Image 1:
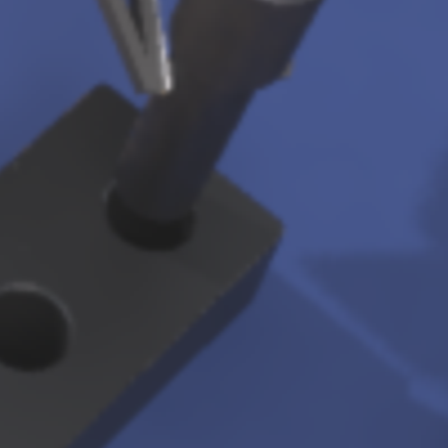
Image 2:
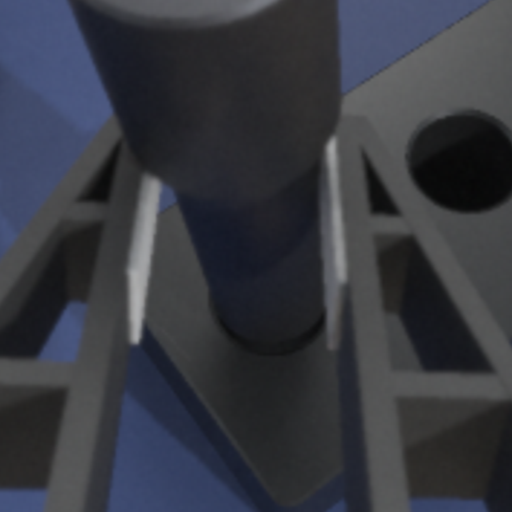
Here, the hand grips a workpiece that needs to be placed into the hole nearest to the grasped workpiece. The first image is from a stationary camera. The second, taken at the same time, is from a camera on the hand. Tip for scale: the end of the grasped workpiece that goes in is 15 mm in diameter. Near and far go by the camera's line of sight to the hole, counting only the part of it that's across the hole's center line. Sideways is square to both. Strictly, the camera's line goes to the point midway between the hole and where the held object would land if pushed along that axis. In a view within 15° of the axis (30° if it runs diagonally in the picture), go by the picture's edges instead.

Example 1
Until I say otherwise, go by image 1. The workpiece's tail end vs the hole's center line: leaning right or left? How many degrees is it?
4° right
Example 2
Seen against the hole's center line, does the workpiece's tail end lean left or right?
right
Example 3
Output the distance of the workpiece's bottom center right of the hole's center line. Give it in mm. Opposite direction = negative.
-0.8
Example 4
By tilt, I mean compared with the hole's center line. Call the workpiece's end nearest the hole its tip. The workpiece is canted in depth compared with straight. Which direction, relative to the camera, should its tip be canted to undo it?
Away from the camera
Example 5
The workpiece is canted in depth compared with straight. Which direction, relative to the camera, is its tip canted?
Toward the camera
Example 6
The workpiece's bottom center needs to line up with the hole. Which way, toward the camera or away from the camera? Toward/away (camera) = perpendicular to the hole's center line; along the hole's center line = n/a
toward
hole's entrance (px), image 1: (150, 210)
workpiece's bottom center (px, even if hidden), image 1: (153, 189)
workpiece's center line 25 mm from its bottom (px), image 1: (191, 114)
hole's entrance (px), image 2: (272, 294)
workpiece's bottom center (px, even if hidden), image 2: (272, 291)
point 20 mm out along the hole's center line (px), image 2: (271, 233)
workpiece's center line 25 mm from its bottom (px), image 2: (254, 208)
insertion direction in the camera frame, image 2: [-0.04, 0.44, 0.90]
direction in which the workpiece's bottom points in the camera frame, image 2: [0.03, 0.45, 0.89]
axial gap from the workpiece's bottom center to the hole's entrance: 4.9 mm
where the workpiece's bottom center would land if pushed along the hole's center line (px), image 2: (272, 304)
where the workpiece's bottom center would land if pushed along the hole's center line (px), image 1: (148, 203)
